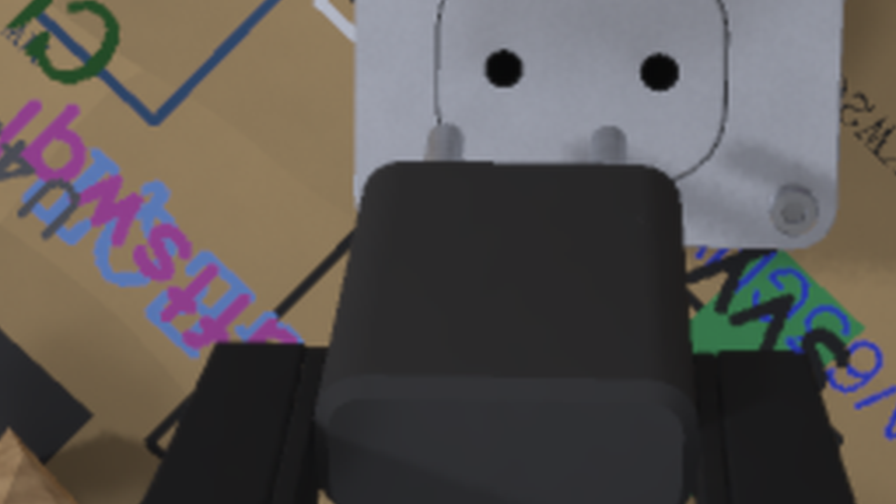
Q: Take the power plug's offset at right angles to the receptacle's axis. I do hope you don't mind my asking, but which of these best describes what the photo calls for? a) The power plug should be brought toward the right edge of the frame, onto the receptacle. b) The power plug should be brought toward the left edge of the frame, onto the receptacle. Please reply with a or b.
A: a
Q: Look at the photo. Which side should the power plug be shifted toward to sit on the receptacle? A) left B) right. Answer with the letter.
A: B
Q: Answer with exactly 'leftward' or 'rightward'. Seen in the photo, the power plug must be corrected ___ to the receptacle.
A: rightward
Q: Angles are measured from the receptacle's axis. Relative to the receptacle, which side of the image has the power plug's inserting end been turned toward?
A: Left
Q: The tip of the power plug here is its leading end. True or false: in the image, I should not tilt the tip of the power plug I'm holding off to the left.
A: True
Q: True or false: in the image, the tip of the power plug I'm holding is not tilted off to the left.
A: False
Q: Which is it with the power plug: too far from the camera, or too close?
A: Too far from the camera, 6.1 mm.
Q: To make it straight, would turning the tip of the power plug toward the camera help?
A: No
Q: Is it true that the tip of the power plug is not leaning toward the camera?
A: No
